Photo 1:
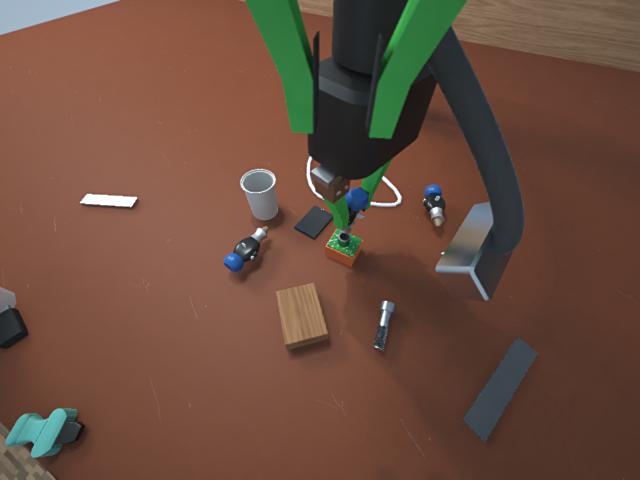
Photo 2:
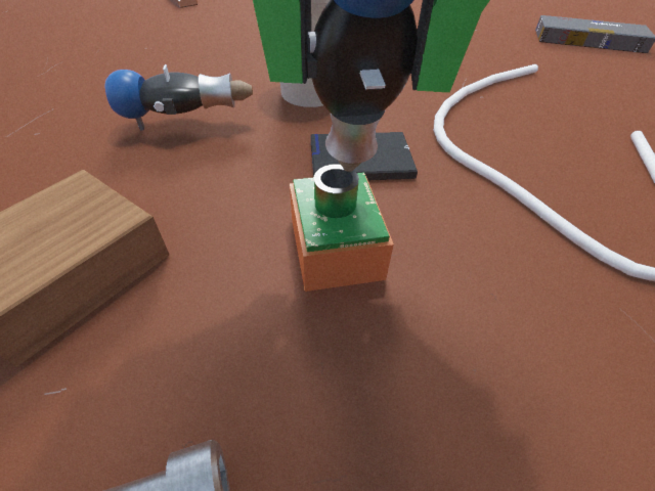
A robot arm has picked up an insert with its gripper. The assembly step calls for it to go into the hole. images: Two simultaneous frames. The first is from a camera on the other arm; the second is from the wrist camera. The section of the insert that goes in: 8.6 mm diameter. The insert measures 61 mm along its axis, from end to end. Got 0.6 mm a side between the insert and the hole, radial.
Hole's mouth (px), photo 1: (344, 236)
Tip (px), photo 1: (342, 231)
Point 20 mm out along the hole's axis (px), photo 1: (346, 224)
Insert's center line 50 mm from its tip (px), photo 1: (355, 202)
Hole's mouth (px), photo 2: (336, 178)
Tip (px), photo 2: (348, 166)
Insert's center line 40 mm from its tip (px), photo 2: (365, 35)
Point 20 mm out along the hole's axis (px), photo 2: (339, 116)
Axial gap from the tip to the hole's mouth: 0.9 mm
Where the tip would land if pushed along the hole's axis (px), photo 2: (348, 169)
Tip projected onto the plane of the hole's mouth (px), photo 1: (342, 232)

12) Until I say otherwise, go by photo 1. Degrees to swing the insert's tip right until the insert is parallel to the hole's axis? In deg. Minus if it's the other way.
9

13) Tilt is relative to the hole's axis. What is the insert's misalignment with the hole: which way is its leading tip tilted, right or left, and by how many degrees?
Left, 9 degrees

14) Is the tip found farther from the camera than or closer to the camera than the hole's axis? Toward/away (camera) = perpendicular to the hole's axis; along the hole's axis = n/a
Farther

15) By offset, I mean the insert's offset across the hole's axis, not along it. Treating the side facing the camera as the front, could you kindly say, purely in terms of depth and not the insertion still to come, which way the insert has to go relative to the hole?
Toward the front

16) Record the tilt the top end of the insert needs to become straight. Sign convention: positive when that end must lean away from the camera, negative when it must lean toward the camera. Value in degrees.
3°

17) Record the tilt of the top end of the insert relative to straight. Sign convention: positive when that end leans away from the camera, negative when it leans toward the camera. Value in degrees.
-3°

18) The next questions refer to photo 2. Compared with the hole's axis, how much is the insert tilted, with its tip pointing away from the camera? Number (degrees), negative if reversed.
9

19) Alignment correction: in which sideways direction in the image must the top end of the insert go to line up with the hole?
Left

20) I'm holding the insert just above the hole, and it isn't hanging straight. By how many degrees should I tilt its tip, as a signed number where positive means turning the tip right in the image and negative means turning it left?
2°

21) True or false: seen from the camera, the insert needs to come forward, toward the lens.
True

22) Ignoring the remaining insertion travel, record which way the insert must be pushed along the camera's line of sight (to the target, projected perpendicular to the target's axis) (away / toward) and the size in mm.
Toward, 4.7 mm
